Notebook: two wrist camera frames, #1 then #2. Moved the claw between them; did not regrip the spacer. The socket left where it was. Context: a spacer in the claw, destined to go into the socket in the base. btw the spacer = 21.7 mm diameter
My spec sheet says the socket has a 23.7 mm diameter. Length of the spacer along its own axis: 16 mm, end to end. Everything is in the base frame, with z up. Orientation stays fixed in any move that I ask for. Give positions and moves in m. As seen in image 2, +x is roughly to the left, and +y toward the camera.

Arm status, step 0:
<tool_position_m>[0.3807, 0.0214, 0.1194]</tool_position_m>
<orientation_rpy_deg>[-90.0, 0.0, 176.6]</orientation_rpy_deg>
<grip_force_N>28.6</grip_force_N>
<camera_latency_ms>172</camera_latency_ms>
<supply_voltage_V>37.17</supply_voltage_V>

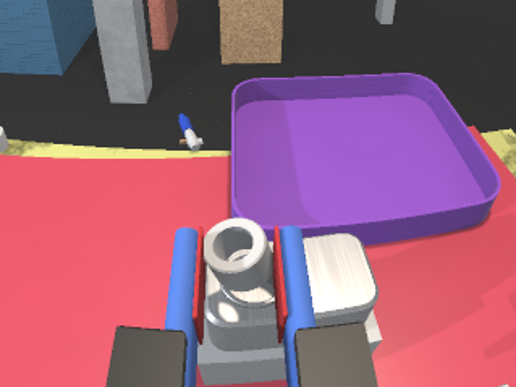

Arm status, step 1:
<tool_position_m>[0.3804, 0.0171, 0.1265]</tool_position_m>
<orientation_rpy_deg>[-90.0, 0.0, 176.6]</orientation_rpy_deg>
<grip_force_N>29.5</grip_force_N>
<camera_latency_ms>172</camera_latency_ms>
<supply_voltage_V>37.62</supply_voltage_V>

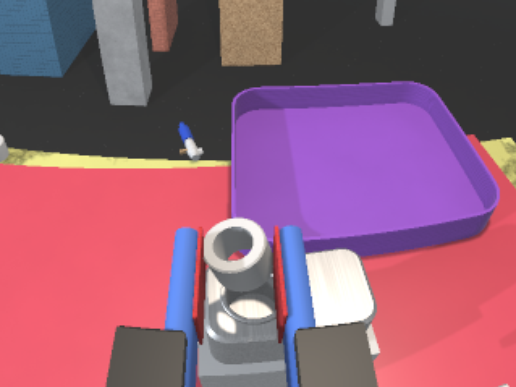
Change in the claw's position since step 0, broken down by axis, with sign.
[-0.0003, -0.0043, 0.0071]
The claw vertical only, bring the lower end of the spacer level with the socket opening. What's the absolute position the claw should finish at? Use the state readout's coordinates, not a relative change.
[0.3804, 0.0171, 0.0948]
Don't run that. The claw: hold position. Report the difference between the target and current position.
[0.0000, 0.0000, 0.0000]
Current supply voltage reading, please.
37.62 V
